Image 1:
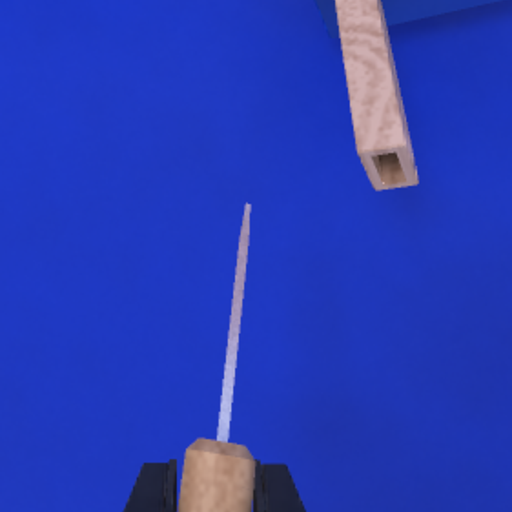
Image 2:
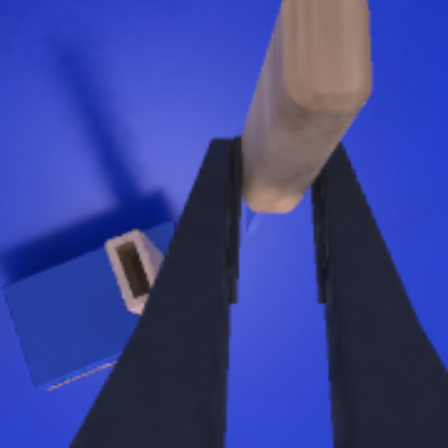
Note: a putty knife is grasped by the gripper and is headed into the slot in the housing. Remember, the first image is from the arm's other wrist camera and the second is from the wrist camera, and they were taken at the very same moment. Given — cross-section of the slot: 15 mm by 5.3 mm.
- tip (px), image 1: [247, 212]
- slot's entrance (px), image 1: [389, 169]
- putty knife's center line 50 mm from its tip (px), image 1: [218, 472]
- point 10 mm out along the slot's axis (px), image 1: [397, 213]
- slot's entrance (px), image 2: [133, 269]
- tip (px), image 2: [248, 215]
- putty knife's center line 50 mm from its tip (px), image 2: [272, 162]
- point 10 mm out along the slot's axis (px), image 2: [127, 265]
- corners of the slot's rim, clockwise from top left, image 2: [114, 247], [133, 239], [152, 291], [133, 299]
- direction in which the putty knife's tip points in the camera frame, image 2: [-0.12, 0.29, 0.95]
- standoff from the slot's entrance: 4.5 mm
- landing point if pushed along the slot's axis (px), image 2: [248, 218]
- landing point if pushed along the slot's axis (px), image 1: [246, 194]
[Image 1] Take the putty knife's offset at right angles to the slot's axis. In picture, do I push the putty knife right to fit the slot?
Yes
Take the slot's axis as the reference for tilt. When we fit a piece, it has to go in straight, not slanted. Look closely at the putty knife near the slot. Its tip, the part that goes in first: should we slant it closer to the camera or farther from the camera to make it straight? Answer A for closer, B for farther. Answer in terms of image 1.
B
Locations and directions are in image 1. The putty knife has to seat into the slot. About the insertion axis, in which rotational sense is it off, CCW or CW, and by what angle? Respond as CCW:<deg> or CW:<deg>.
CW:22
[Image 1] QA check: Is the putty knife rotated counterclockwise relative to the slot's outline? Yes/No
No
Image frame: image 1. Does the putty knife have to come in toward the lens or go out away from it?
in
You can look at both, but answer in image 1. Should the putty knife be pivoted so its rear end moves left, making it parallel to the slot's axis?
no
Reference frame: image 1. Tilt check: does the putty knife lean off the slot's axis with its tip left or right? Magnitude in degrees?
right, 8 degrees
